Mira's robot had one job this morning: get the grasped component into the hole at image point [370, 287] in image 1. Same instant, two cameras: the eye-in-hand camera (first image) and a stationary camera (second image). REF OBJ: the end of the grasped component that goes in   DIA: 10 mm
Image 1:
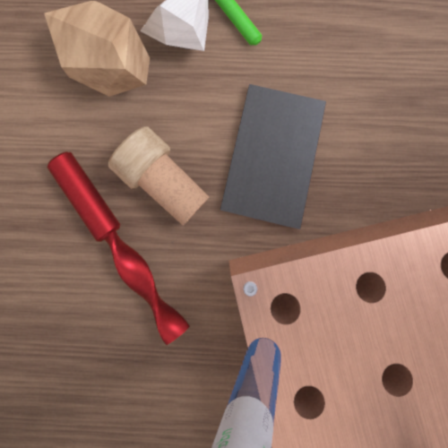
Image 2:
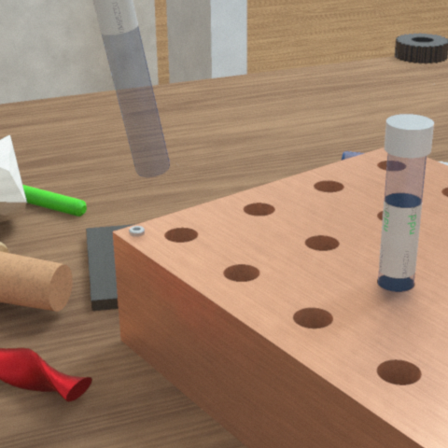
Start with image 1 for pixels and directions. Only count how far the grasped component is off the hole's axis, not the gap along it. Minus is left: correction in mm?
39.8 mm
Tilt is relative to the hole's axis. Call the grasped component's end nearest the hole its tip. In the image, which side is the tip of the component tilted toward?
Right
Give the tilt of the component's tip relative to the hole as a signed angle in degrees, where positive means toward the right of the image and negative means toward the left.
+10°
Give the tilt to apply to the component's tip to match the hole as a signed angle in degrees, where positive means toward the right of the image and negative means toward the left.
-10°
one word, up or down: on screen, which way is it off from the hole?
down
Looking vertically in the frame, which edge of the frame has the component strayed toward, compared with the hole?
The bottom edge
